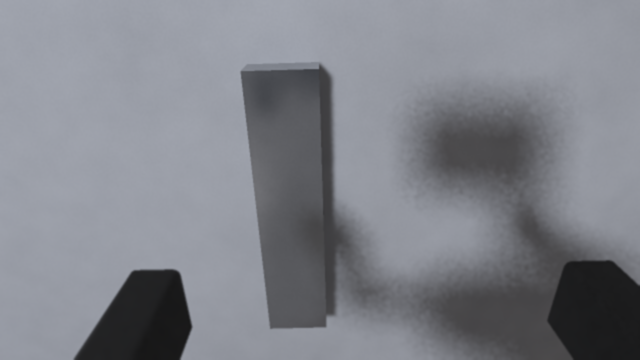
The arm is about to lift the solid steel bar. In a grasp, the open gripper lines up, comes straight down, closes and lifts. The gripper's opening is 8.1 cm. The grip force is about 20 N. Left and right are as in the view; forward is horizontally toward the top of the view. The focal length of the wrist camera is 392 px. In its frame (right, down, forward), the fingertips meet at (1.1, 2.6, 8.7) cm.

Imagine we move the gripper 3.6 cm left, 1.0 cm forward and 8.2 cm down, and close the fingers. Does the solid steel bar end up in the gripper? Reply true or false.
false

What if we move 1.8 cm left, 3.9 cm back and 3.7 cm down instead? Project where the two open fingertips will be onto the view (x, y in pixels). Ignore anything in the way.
(183, 311) and (416, 306)
